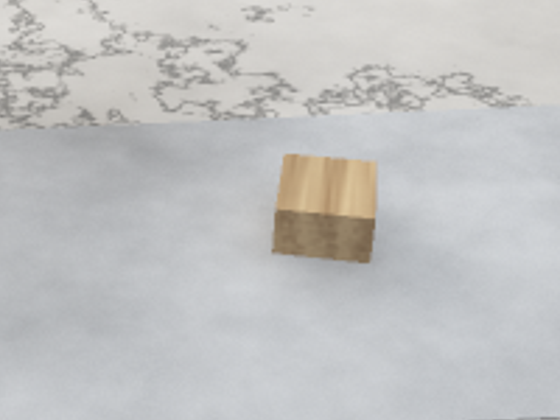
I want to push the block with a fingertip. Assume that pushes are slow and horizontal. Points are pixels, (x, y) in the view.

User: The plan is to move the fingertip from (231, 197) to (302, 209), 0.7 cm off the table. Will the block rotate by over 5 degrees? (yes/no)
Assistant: no
